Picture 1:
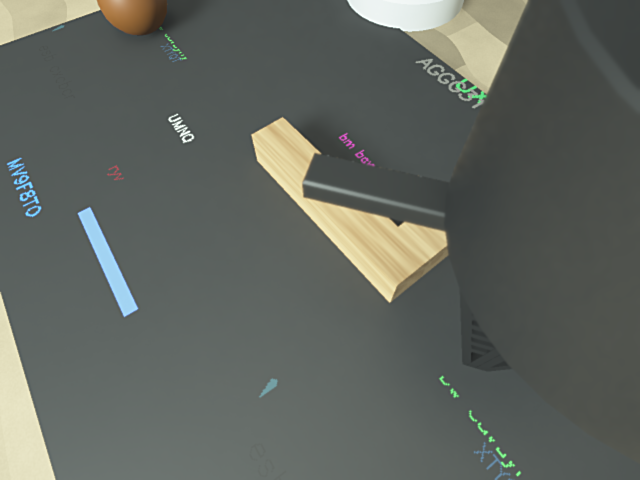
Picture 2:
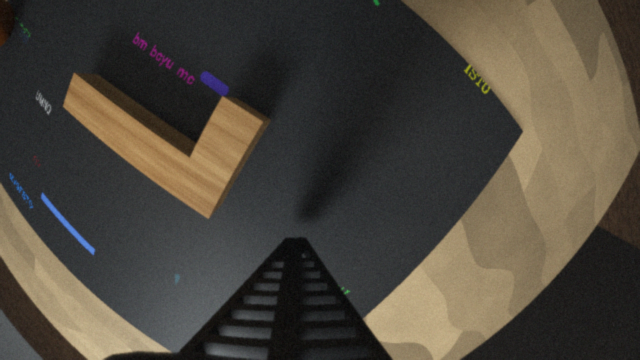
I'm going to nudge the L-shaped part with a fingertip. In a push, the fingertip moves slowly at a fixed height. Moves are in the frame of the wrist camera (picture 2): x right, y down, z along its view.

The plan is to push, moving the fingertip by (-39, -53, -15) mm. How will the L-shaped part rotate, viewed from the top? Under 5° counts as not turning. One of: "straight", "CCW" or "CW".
CCW
